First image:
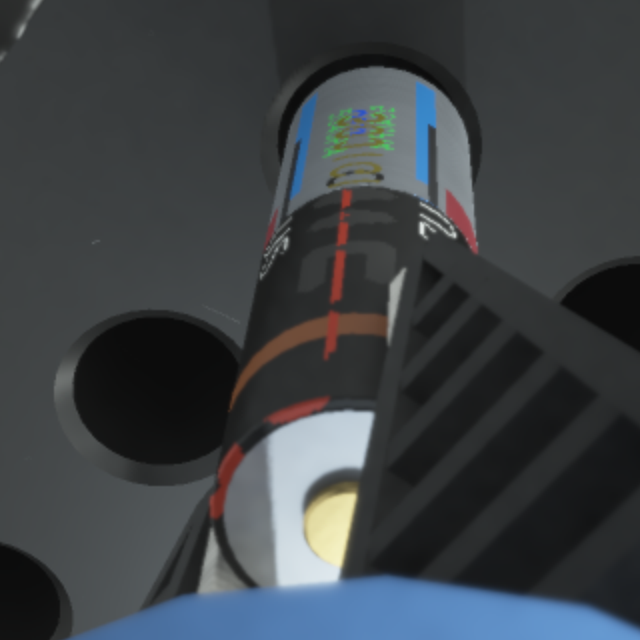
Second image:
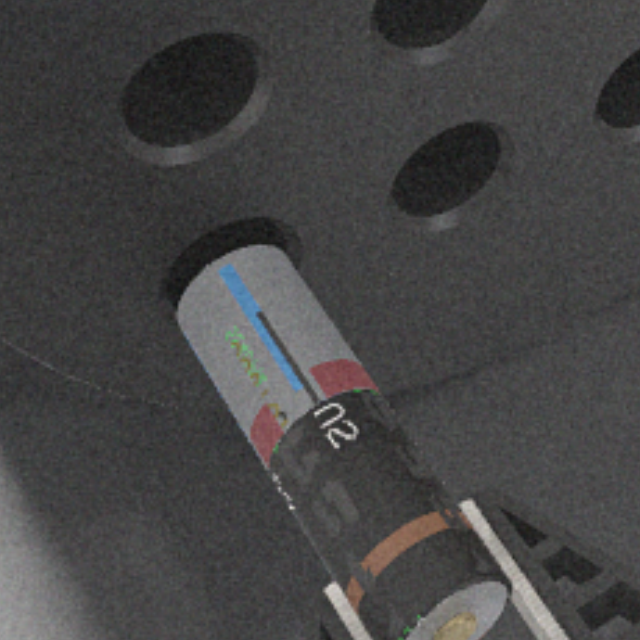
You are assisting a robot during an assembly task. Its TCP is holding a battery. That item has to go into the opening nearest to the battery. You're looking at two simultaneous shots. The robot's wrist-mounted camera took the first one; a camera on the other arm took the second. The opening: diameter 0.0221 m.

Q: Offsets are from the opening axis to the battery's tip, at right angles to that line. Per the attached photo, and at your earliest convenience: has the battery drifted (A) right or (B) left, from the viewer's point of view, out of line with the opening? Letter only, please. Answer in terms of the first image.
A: A

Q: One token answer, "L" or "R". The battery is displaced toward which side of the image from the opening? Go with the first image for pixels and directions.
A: R

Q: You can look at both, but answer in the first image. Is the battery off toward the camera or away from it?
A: toward

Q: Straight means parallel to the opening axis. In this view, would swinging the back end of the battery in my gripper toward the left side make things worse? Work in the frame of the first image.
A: Yes

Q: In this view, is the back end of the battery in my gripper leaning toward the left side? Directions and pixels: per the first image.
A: Yes

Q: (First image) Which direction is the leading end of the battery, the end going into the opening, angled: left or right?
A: right
